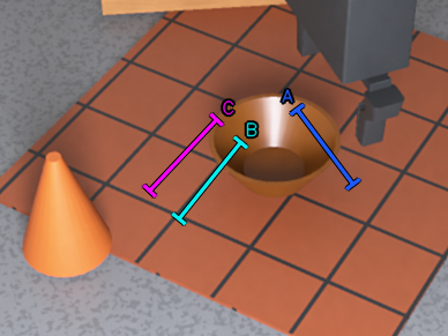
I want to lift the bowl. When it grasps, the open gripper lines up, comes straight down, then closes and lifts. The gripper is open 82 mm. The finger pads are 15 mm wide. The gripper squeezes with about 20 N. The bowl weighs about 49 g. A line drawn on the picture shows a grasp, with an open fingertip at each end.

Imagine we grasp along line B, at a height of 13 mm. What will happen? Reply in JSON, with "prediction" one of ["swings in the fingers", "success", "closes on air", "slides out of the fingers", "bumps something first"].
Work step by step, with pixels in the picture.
Open fingertips: [179, 218] and [240, 142]
Way in: a finger hits the bowl at [238, 114].
Answer: {"prediction": "bumps something first"}
